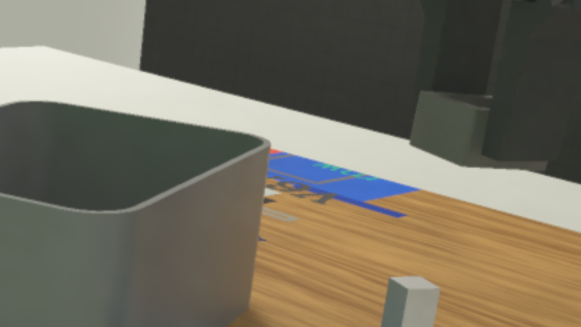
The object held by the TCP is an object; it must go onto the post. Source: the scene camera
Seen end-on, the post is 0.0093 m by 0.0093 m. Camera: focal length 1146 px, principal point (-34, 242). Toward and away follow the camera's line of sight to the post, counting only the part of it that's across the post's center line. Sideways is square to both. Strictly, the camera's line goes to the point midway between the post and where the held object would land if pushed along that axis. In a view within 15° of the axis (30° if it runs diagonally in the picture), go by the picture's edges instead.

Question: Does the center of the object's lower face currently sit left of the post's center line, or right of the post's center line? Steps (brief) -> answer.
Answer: Lower end at (475, 157), post at (414, 282)
Gap along the axis ≈ 35.2 mm
Pushed straight on, it lands at (450, 288)
Its miss has a component of 36.2 px right
Scale that way ≈ 4.1 px/mm
Offset = 36.2 / 4.1 = 8.8 mm
Answer: Right
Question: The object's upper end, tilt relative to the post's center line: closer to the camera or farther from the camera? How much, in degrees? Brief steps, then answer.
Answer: Lower end at (475, 157)
10 mm back along its center line: (484, 118)
If it were straight, that would be at (482, 118)
The difference has a component of 0.2 px farther from the camera
At about 0.67 px/mm, that's 0.2 / 0.67 = 0.3 mm
Its upper end leans asin(0.3 / 10) = 2° that way, so its lower end points closer to the camera
Answer: 2° farther
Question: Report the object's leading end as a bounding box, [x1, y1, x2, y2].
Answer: [407, 144, 547, 171]
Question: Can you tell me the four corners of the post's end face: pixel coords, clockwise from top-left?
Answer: (389, 277), (420, 276), (440, 288), (408, 289)
